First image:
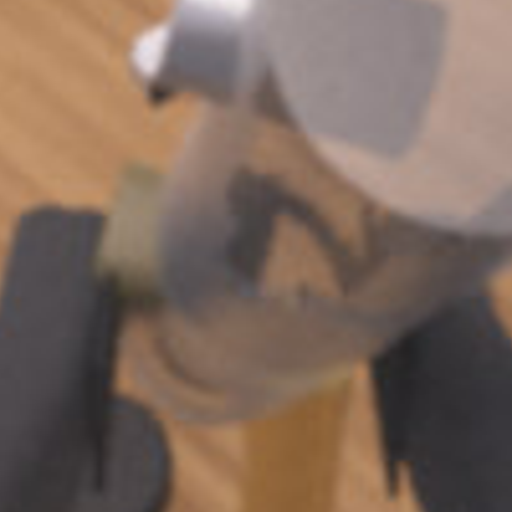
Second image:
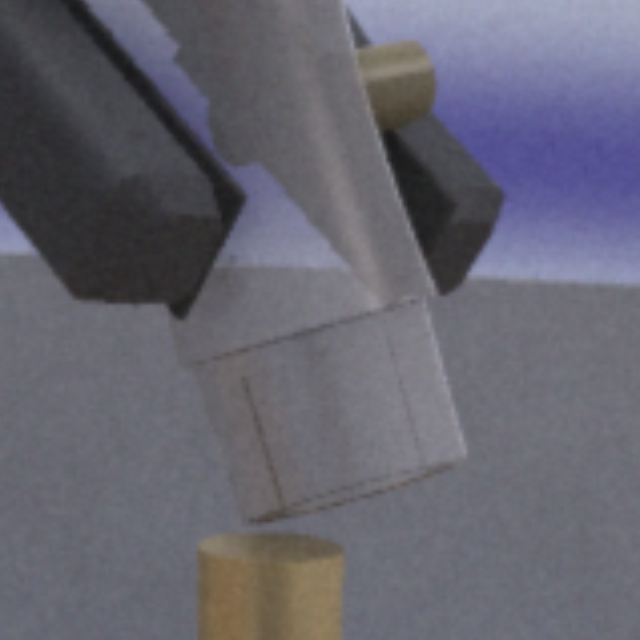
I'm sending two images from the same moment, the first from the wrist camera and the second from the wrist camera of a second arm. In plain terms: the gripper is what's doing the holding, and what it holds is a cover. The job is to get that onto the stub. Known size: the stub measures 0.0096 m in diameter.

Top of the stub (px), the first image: [303, 345]
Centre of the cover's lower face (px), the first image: [211, 330]
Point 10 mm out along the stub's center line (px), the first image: [308, 288]
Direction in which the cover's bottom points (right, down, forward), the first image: [-0.16, 0.41, 0.90]
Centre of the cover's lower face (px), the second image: [354, 492]
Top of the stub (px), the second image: [271, 546]
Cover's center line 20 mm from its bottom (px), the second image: [268, 196]
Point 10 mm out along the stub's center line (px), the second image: [274, 392]
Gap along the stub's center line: 2.8 mm
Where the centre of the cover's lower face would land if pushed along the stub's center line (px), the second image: [353, 531]
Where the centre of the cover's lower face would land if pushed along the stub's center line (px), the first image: [210, 345]
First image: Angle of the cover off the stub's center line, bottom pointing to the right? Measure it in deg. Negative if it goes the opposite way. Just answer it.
-9.2
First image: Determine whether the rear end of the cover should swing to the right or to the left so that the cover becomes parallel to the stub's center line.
Left
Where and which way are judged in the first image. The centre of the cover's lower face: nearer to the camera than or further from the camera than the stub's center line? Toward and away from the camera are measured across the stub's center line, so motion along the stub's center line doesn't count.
Nearer
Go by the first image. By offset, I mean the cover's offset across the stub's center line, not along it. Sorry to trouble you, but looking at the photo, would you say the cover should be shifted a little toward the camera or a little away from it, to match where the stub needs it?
away
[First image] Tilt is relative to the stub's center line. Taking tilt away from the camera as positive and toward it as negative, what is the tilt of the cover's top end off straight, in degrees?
-17.1°
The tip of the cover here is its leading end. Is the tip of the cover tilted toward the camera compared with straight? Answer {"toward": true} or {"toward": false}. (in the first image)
{"toward": false}
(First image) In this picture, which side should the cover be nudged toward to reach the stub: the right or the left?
It should be nudged toward the right.
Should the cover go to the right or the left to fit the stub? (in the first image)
It should go to the right.
